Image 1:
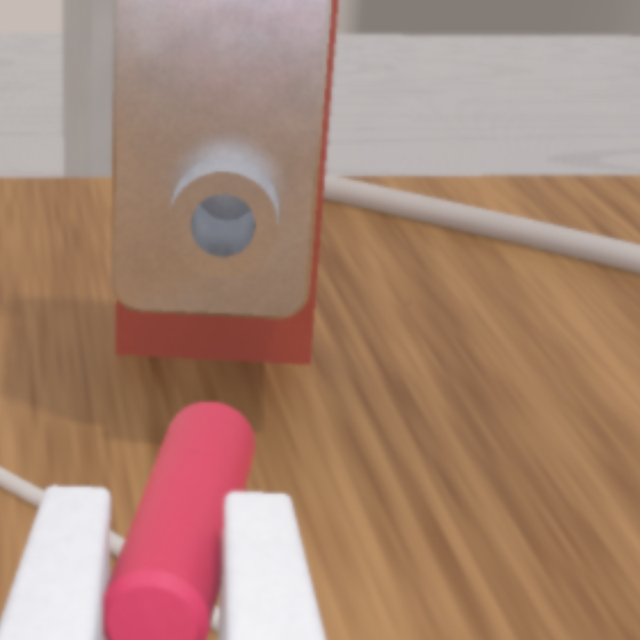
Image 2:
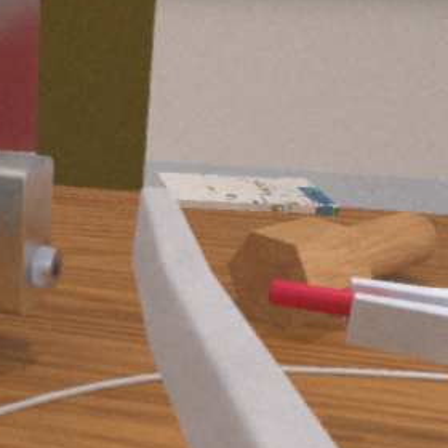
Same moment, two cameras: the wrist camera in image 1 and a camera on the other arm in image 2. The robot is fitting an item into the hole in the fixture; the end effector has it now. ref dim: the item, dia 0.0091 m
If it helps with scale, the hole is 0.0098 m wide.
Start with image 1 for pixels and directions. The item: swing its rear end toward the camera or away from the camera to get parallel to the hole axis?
Away

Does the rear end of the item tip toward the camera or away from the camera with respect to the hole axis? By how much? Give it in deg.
2° toward

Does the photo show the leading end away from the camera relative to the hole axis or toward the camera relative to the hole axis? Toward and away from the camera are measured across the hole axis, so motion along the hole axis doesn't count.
Toward

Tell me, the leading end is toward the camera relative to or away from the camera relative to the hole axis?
Toward
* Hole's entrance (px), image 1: (223, 225)
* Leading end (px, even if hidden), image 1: (211, 440)
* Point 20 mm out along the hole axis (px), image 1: (217, 270)
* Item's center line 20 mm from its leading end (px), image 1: (184, 525)
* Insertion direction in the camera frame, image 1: [0.07, -0.48, 0.87]
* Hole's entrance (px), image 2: (56, 268)
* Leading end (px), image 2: (270, 291)
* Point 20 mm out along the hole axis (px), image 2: (103, 276)
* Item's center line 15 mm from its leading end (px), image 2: (314, 298)
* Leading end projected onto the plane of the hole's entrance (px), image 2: (58, 257)
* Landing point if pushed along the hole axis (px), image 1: (237, 198)

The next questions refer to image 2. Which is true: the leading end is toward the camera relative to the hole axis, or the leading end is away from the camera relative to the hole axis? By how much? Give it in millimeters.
0 mm
